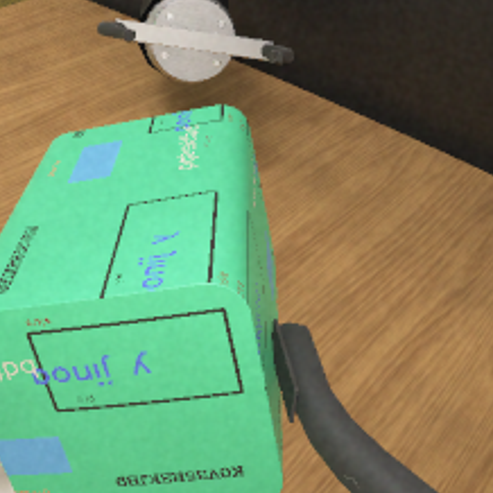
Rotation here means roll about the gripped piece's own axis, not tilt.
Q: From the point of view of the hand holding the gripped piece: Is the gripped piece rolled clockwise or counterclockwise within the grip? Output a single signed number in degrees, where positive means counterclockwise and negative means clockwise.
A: 14
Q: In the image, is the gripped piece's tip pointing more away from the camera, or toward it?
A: Away
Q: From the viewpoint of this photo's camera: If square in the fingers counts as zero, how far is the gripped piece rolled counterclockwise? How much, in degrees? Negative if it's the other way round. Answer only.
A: 14
